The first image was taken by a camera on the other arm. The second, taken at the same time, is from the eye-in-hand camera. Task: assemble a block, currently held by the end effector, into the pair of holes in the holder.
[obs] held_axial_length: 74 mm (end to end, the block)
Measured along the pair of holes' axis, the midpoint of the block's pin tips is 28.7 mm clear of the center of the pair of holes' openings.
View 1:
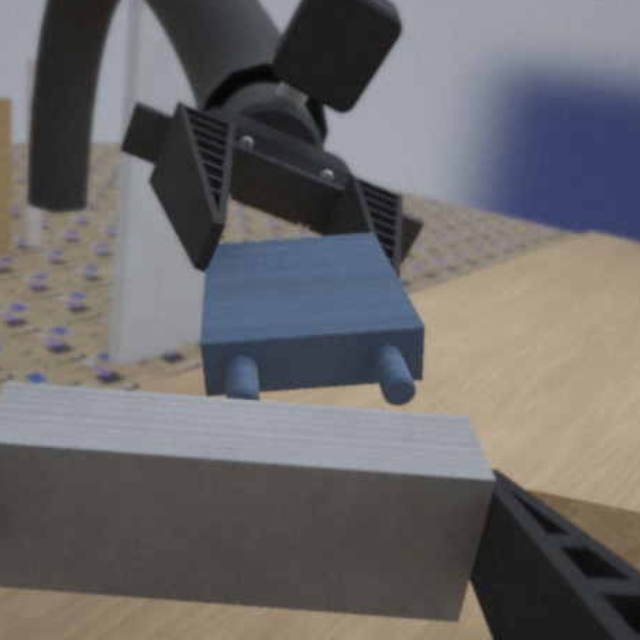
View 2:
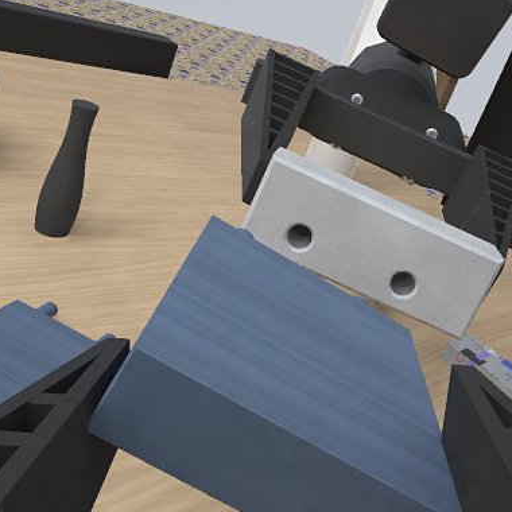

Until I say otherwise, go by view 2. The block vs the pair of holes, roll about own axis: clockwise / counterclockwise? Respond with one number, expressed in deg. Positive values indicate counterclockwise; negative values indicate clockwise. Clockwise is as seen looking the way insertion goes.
-7
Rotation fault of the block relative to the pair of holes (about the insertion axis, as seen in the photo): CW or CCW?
CW
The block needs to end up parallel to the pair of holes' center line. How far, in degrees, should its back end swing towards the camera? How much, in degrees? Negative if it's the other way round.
1
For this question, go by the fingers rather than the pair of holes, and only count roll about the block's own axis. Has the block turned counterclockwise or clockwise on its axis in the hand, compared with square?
clockwise
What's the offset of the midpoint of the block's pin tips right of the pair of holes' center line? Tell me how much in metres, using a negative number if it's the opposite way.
-0.0125
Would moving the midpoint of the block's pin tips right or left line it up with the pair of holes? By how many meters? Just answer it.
0.0125 m right
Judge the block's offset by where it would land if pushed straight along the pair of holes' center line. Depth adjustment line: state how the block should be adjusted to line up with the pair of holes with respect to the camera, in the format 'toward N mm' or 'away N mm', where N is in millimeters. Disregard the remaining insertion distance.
away 3.3 mm
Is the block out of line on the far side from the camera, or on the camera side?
On the camera side, 3.3 mm.
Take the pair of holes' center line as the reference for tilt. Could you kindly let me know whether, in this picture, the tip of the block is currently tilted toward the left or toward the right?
The tip is tilted toward the left.
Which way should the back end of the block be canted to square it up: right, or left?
It should be canted left.
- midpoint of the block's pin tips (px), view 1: (321, 399)
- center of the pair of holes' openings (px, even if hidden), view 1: (251, 489)
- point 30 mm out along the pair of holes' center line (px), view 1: (257, 390)
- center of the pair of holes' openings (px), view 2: (351, 261)
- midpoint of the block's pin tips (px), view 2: (298, 275)
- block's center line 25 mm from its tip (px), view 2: (294, 319)
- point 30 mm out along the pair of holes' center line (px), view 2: (348, 300)
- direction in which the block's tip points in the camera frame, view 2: [-0.01, -0.22, 0.98]
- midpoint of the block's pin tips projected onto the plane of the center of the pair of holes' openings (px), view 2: (308, 241)
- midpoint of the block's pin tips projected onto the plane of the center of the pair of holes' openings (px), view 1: (330, 495)
